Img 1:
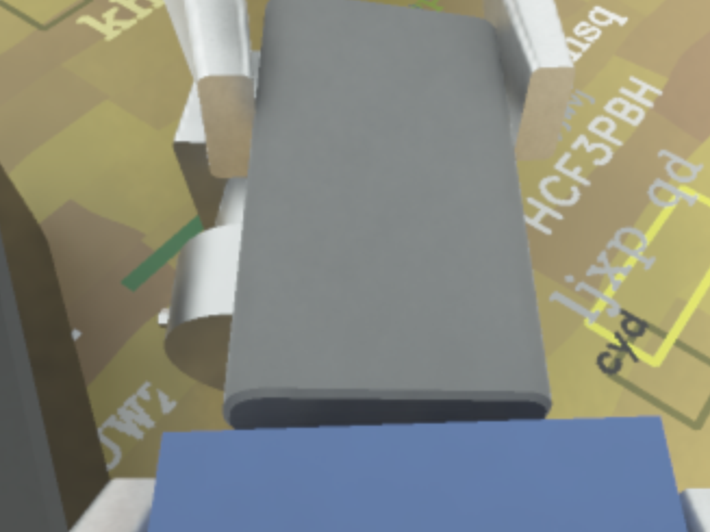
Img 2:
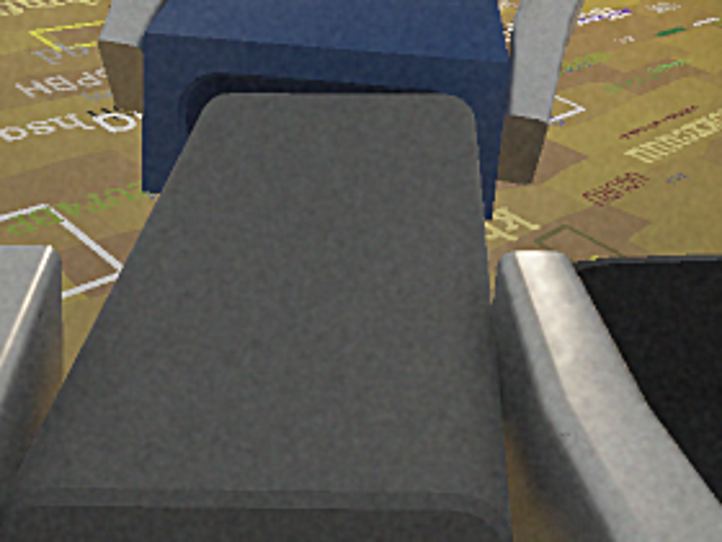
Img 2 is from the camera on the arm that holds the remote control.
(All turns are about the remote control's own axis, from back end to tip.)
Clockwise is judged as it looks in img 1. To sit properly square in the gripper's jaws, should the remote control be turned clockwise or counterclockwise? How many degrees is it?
5° counterclockwise
